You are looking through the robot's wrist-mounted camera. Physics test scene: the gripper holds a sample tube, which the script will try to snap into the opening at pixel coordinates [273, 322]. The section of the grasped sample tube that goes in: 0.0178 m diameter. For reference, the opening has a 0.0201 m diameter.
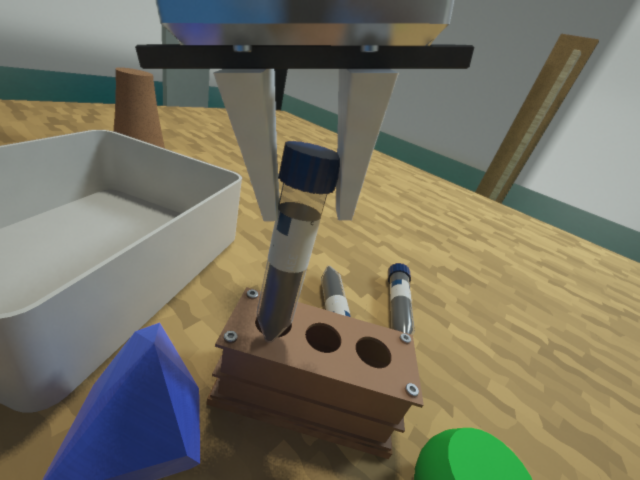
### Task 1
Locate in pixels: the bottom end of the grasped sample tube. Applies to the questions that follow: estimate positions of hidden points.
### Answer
(269, 339)

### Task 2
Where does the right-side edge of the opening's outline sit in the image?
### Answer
(291, 326)

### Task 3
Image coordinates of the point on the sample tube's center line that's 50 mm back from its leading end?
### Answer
(289, 255)

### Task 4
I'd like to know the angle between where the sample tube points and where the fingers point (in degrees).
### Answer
15 degrees

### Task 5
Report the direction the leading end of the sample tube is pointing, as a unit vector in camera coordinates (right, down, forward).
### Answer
[-0.23, 0.87, 0.44]

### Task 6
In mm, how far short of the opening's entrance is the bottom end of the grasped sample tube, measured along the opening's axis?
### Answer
1.7 mm

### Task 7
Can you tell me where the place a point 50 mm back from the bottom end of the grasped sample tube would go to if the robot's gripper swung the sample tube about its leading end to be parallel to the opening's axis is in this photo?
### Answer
(287, 260)

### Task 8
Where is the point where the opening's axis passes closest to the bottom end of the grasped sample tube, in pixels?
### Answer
(274, 320)

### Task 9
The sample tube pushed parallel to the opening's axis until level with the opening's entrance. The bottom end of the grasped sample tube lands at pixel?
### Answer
(268, 341)

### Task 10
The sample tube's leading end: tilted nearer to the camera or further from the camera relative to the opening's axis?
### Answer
Nearer

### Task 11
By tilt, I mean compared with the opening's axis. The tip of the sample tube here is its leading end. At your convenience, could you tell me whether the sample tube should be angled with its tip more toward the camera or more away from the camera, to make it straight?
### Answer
Away

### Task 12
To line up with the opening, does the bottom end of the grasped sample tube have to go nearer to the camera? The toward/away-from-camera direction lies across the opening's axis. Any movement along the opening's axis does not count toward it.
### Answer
No

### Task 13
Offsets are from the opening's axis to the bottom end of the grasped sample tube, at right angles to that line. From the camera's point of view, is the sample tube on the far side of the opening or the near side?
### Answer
The near side
